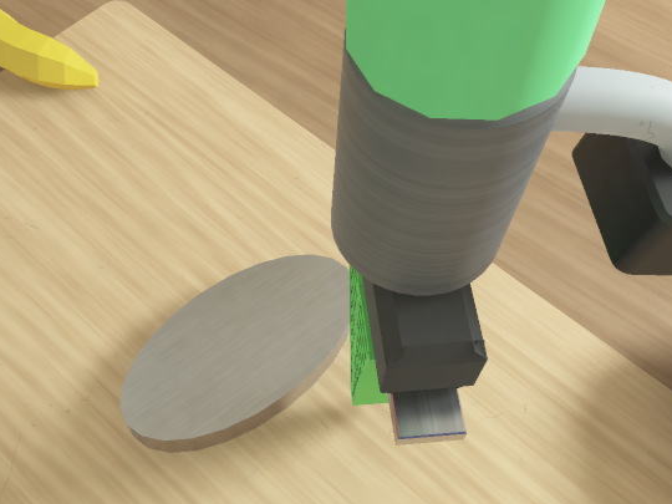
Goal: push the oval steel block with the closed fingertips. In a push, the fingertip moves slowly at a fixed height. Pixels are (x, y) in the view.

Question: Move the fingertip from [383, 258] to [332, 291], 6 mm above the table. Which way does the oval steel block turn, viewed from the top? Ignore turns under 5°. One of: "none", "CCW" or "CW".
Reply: none
